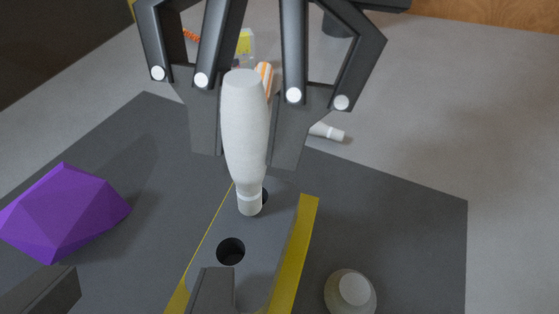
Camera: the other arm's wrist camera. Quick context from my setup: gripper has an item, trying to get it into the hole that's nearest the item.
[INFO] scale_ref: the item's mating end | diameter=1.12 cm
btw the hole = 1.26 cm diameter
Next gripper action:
Tilt the item's rear end 3° closer to the camera, pivoting on its tip. Move the item 3.1 mm right and 7.5 mm farther from the camera. Then guide it straight in.

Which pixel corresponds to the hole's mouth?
(255, 195)

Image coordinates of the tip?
(250, 206)

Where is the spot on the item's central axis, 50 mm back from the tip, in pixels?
(245, 123)

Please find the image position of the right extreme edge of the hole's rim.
(268, 194)

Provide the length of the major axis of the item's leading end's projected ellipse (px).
23 px

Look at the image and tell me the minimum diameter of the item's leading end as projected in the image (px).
19 px

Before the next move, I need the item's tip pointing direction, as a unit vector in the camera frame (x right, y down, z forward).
[-0.04, 0.71, 0.71]

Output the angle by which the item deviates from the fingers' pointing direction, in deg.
23°

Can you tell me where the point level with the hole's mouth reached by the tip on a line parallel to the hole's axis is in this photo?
(250, 209)
